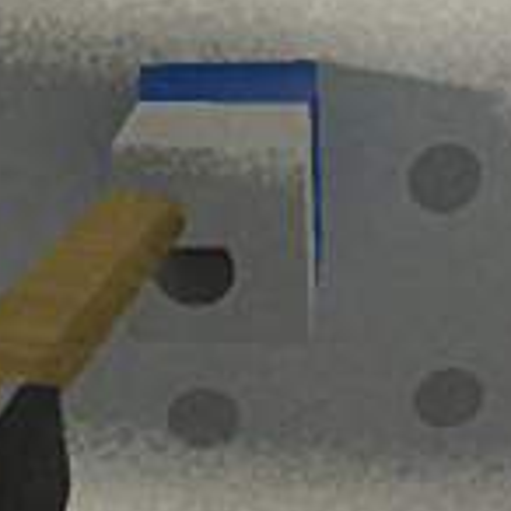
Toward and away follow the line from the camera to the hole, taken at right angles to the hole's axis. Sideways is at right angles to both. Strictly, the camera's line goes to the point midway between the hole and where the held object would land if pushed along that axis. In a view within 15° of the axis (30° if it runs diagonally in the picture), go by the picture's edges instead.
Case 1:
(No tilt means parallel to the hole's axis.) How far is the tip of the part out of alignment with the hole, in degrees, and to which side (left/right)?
7 degrees, right

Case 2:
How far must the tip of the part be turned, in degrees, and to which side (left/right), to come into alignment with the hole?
7 degrees, left

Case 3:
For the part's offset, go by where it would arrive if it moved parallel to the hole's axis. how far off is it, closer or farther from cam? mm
closer, 12.4 mm

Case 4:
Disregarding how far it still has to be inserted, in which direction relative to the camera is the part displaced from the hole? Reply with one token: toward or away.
toward

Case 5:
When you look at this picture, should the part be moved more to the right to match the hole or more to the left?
right

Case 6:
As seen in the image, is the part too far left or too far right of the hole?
Too far left
